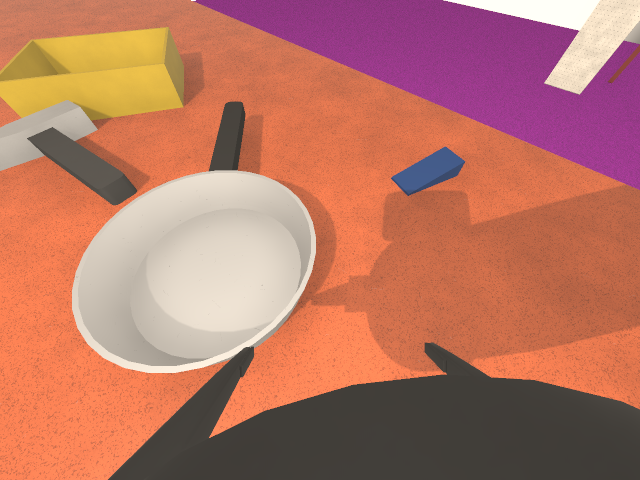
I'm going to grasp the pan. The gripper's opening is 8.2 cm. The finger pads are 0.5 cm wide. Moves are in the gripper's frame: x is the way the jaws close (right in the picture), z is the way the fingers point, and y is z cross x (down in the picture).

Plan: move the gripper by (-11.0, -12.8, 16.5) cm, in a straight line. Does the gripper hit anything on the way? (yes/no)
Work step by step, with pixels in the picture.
Path of the gripper's tip: (339, 349) to (226, 174)
Height above the table: 6.7 cm to 0.5 cm
After 11.5 cm, a finger hits the pan at (313, 230).
Answer: yes
